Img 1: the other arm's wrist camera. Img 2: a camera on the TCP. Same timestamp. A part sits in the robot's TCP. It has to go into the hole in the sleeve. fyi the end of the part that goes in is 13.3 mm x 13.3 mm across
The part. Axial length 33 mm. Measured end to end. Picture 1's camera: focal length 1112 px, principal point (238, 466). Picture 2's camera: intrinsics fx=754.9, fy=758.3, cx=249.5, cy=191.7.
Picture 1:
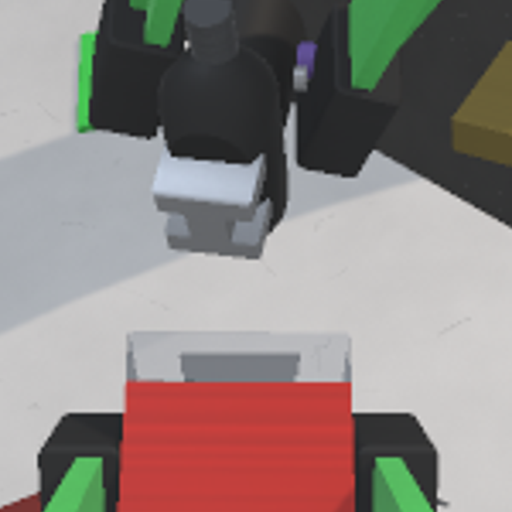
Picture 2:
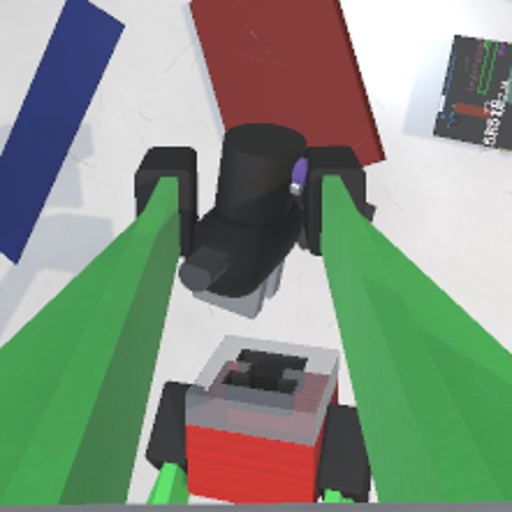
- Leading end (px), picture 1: (207, 228)
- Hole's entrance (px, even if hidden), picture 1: (240, 380)
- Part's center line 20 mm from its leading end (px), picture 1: (238, 108)
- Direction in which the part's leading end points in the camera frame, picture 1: [-0.21, 0.92, -0.34]
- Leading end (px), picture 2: (236, 295)
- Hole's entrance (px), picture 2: (266, 370)
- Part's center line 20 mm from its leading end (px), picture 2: (253, 204)
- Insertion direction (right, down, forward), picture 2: [0.01, 0.96, 0.29]
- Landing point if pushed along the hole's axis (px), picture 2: (237, 382)
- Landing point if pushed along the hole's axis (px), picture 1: (203, 358)
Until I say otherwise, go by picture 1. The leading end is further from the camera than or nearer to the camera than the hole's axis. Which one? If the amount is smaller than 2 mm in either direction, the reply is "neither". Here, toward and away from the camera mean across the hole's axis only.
Nearer
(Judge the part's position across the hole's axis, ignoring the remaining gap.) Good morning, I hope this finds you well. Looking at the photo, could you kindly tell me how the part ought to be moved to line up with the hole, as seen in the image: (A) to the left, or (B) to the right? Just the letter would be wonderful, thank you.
B
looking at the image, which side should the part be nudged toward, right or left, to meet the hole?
right
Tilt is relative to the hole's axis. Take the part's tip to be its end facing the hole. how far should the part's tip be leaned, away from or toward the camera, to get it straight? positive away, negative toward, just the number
-2.6°
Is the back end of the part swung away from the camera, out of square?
No
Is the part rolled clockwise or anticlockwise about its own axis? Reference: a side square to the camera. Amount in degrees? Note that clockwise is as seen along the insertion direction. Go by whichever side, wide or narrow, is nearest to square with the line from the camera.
Clockwise, 15.9°
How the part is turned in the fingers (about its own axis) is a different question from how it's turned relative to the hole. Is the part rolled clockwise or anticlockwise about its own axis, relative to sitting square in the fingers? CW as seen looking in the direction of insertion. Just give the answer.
Clockwise
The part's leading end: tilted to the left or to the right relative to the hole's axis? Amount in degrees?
Left, 11.3°
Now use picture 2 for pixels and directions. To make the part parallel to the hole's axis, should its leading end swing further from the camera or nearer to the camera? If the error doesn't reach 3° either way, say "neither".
Nearer
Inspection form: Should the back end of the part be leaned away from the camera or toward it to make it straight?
The back end should be leaned 5.4° away from the camera.
